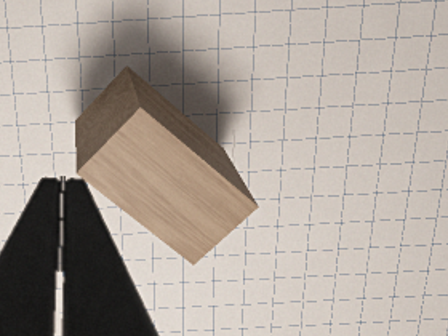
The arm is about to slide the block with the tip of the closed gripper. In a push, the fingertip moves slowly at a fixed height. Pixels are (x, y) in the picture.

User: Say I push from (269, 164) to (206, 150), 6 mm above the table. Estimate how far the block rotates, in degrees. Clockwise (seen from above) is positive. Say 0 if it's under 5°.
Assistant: 0
